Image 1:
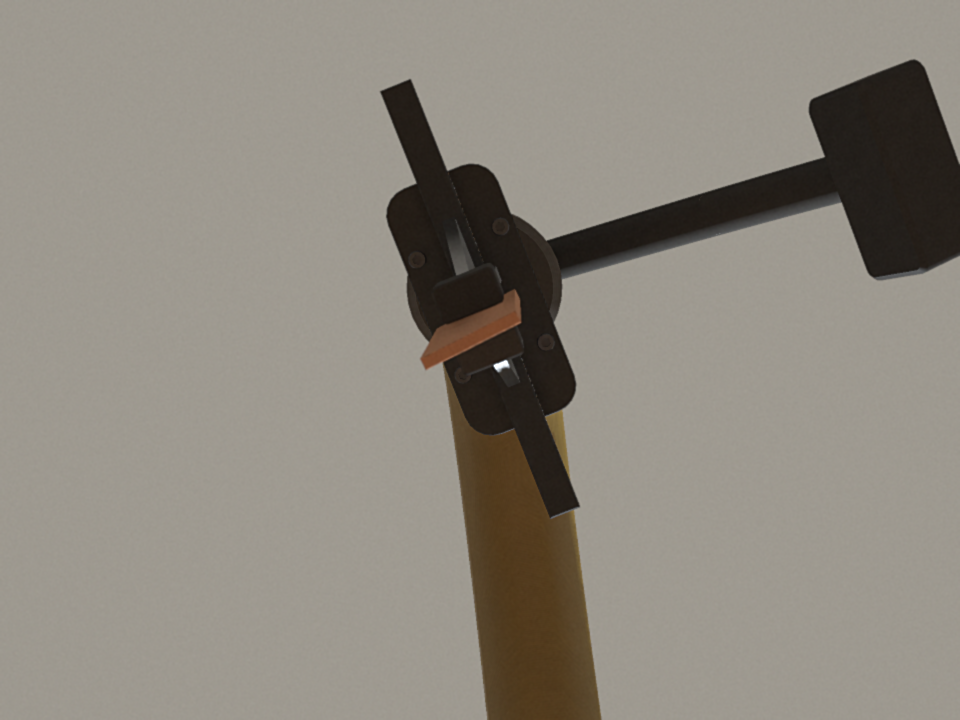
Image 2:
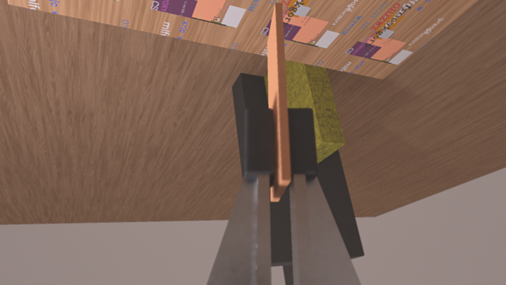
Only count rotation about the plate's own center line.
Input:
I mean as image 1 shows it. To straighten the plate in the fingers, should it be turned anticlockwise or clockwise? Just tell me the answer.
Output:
clockwise

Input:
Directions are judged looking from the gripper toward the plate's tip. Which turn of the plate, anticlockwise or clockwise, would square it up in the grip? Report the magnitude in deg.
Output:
anticlockwise, 5°

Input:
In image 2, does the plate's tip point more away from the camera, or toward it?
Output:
away

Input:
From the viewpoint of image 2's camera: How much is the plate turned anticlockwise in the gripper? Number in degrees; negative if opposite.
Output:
-5

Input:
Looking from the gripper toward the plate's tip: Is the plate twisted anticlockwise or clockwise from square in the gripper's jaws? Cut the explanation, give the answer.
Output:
clockwise
